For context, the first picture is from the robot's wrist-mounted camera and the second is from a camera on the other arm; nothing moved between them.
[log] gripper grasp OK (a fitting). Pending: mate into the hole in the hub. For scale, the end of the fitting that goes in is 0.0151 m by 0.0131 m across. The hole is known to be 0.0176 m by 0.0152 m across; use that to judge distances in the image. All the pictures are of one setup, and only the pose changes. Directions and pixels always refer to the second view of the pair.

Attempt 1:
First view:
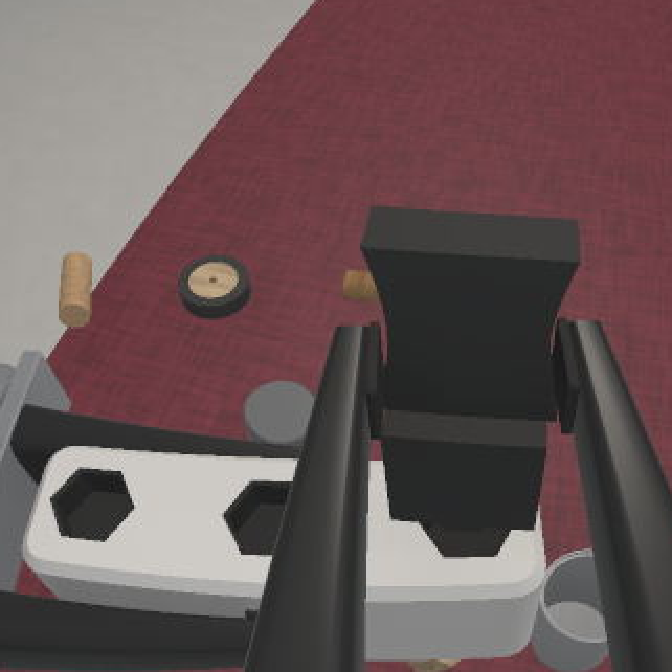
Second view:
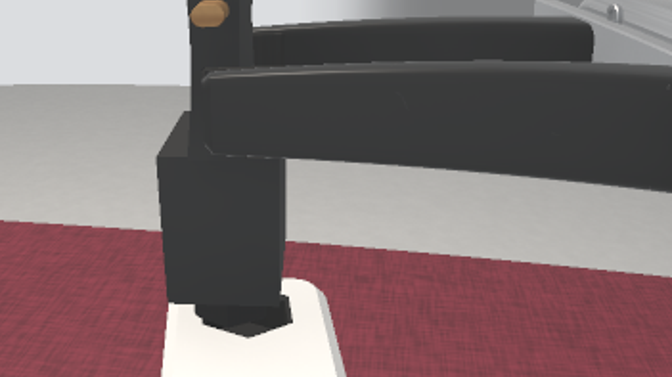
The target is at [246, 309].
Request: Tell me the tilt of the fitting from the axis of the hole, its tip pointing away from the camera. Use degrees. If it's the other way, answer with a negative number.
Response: 0
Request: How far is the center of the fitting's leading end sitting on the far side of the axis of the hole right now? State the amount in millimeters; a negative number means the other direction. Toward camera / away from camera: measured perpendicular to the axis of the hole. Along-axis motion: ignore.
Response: -0.3
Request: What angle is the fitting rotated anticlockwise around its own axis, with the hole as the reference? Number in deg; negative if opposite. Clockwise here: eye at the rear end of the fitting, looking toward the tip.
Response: -7
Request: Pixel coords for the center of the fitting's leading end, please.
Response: [232, 307]

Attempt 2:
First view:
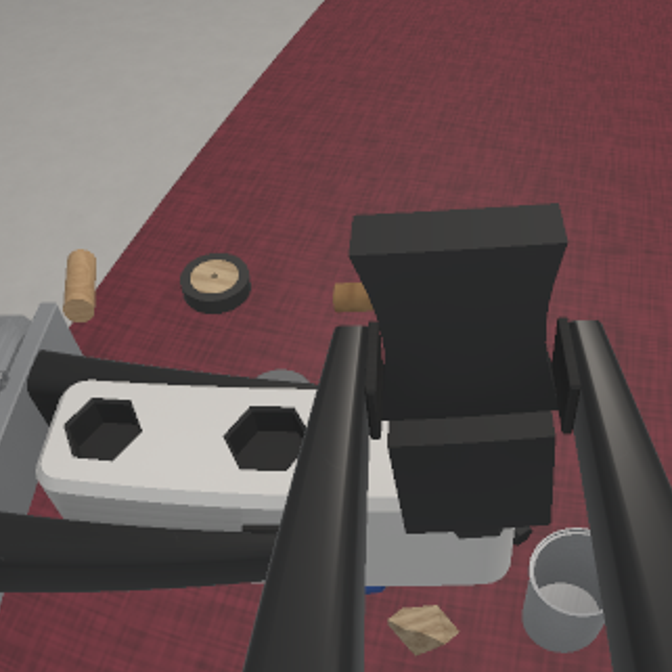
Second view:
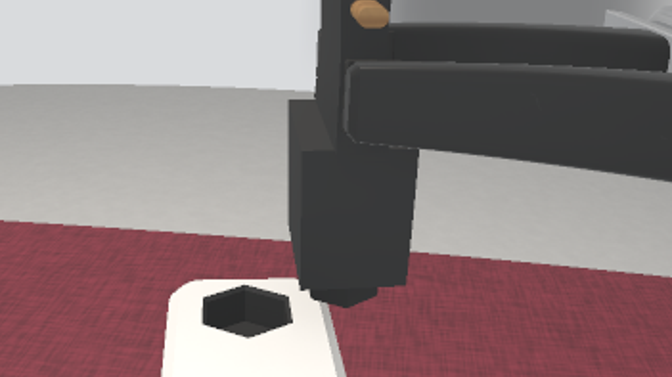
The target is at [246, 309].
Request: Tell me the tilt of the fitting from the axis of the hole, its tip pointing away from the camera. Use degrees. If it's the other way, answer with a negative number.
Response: 4
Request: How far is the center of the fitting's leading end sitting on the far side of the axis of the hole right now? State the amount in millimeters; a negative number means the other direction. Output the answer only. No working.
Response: 7.0
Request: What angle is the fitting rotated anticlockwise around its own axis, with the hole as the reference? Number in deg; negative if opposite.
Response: 0
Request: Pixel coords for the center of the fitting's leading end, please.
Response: [341, 287]

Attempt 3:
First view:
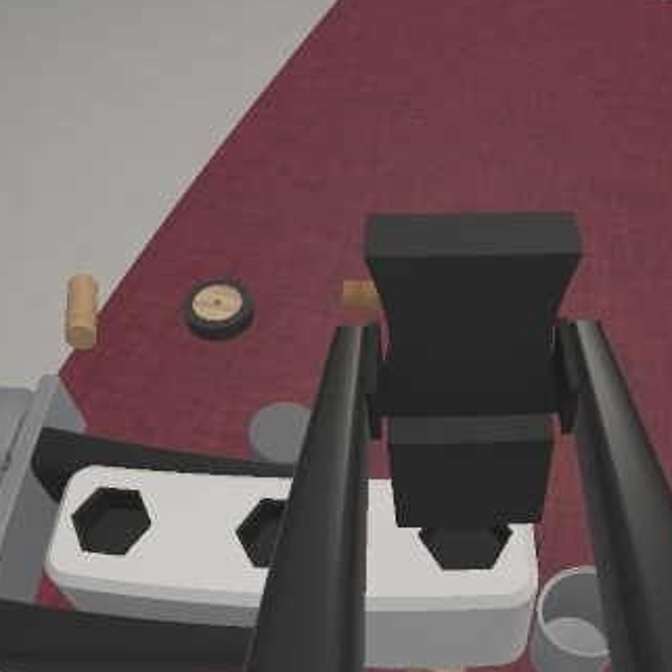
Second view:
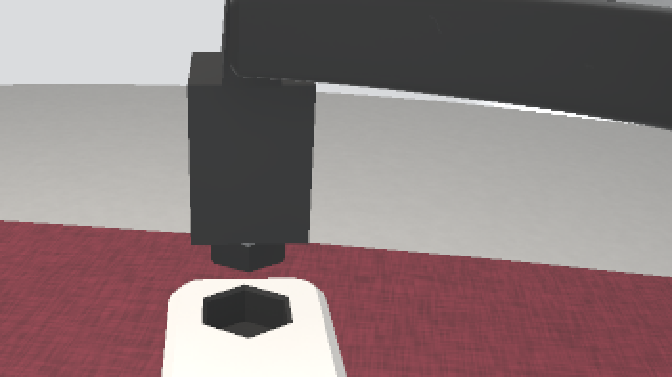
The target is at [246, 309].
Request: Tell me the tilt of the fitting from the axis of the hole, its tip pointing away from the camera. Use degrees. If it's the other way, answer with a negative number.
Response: 0
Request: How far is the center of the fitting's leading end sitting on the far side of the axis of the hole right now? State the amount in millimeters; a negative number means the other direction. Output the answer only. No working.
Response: 0.0
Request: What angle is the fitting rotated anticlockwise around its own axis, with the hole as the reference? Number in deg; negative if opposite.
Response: 0
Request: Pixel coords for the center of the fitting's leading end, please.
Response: [247, 253]

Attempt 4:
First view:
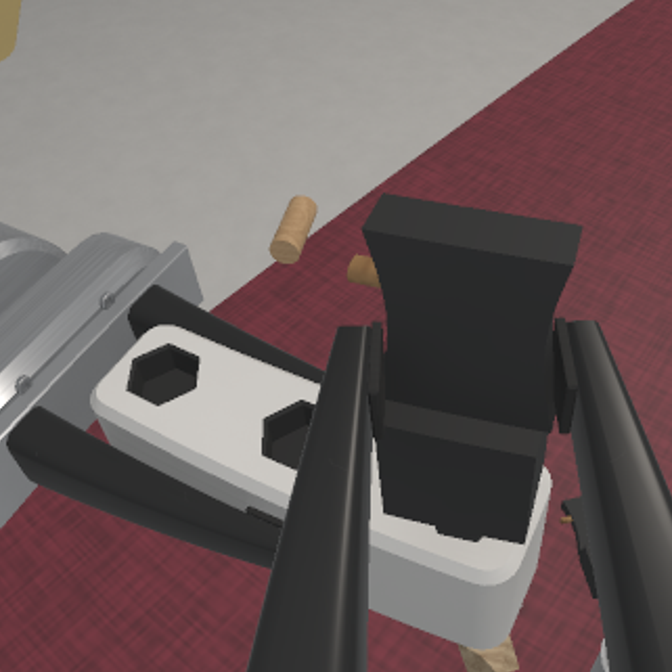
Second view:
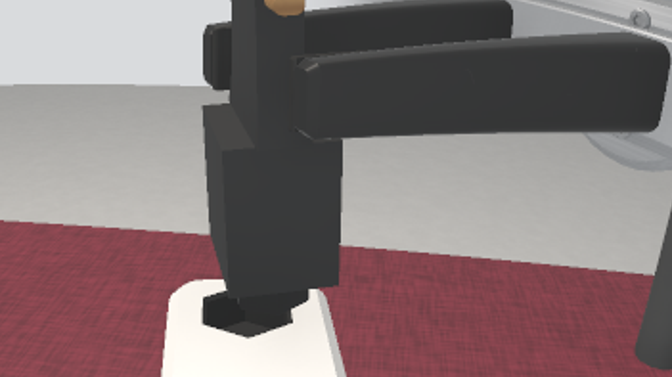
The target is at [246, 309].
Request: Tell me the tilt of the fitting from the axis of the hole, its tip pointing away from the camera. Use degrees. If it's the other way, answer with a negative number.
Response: 1
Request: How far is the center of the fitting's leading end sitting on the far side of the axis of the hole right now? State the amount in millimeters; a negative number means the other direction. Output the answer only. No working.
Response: 1.4
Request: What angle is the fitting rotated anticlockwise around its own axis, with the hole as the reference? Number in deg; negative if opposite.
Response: 8
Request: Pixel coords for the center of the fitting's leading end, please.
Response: [270, 295]

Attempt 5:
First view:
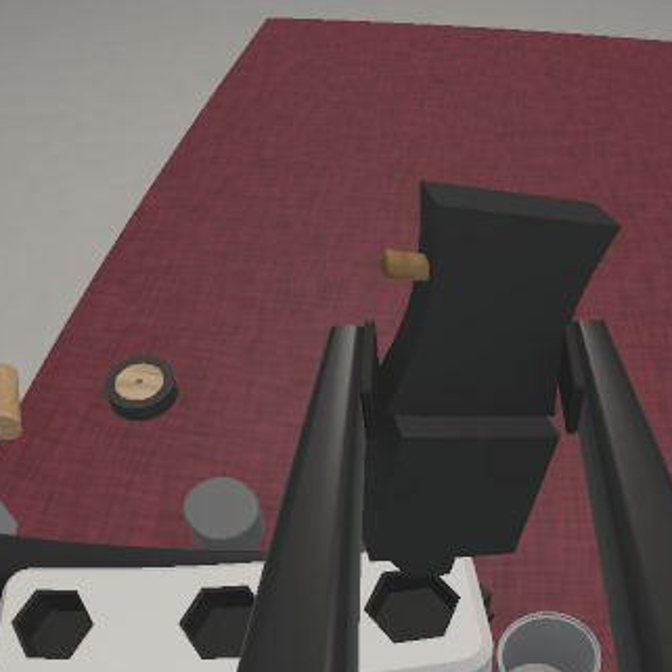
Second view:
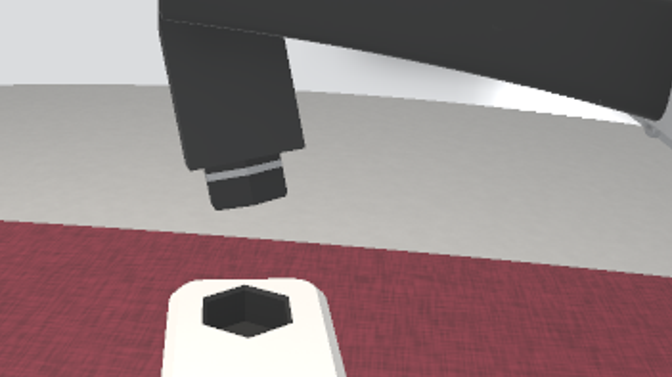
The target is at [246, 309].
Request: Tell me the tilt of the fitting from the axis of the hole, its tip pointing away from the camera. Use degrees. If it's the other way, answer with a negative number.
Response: -16
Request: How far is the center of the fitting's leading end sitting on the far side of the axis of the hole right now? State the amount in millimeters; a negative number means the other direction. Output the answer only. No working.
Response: 2.2
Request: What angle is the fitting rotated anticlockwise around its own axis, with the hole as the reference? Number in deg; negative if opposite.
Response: 6
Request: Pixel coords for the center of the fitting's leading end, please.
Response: [248, 201]

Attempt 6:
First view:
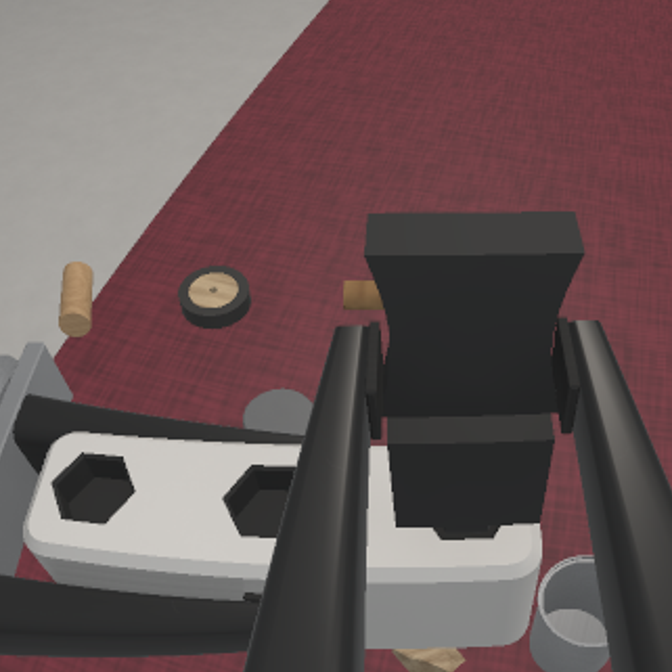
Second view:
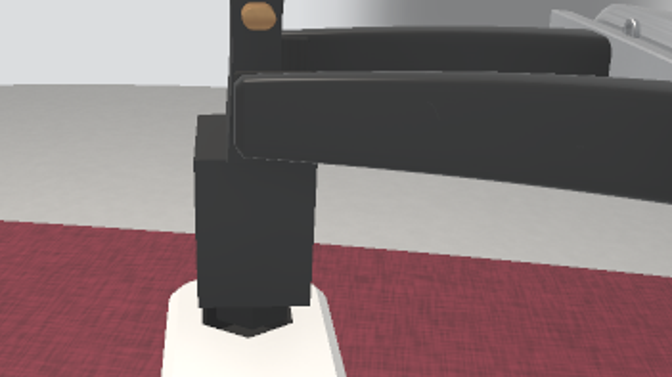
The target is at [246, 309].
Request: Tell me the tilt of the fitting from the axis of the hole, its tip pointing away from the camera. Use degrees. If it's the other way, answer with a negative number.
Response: 0
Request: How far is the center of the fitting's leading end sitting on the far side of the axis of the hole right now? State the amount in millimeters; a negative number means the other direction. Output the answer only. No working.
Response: 0.0
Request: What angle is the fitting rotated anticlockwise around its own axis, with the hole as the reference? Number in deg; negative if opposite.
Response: 0
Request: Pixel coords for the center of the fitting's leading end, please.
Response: [250, 309]
